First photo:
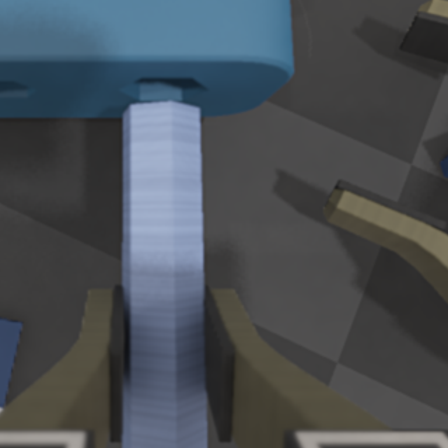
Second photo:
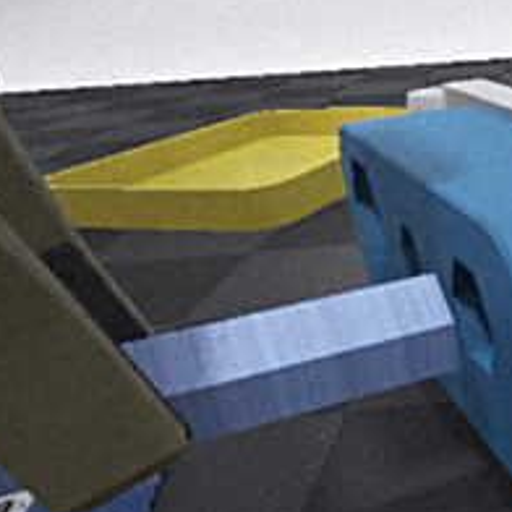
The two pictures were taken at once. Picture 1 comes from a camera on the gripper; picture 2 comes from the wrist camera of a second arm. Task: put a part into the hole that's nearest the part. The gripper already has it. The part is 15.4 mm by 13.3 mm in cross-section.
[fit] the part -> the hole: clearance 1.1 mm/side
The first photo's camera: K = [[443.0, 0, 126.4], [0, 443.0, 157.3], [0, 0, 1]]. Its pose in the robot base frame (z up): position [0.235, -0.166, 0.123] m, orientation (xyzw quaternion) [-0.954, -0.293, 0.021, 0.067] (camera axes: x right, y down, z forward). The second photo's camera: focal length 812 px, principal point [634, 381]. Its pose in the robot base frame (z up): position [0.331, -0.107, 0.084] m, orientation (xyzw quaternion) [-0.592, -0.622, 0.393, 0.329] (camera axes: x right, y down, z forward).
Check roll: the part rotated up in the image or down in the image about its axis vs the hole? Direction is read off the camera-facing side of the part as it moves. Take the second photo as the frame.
up
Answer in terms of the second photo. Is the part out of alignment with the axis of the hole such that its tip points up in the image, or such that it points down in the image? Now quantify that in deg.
0 deg
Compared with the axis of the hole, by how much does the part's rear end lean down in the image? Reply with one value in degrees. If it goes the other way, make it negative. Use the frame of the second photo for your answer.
0
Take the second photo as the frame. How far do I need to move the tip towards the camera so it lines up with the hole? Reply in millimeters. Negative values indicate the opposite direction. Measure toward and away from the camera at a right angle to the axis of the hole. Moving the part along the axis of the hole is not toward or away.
0.7
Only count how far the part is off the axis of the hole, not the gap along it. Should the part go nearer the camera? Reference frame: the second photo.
Yes
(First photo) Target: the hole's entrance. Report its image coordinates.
[163, 90]
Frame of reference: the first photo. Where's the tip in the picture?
[160, 111]
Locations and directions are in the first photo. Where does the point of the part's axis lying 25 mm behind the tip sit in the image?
[161, 241]
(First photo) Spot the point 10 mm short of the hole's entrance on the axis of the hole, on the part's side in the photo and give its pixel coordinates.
[164, 140]
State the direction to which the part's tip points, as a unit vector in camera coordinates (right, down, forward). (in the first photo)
[0.00, -0.99, 0.14]
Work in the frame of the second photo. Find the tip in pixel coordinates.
[440, 321]
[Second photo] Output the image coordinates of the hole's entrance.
[471, 315]
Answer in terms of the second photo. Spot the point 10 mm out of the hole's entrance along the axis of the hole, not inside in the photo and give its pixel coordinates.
[402, 333]
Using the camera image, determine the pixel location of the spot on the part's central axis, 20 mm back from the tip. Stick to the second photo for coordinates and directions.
[292, 359]
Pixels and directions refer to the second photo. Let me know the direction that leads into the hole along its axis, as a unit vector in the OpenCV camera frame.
[0.87, -0.28, 0.41]
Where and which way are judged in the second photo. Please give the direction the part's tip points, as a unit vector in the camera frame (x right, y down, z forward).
[0.87, -0.28, 0.41]
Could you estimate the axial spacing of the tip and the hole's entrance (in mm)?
4.4
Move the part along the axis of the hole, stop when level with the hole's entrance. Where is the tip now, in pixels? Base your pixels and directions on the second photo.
[469, 314]
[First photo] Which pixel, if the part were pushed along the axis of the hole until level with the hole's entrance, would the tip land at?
[159, 90]
